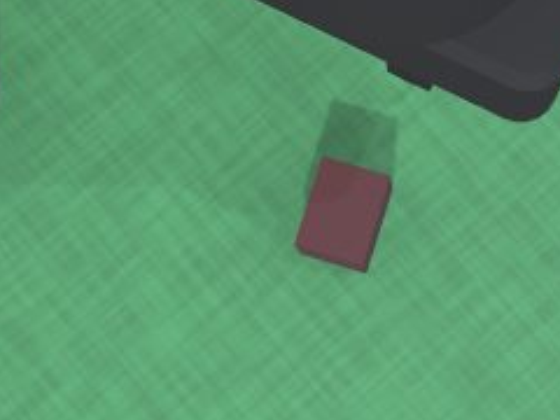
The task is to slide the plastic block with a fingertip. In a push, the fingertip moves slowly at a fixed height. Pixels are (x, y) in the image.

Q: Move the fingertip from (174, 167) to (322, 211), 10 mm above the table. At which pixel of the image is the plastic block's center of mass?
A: (344, 216)

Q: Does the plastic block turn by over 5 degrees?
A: No
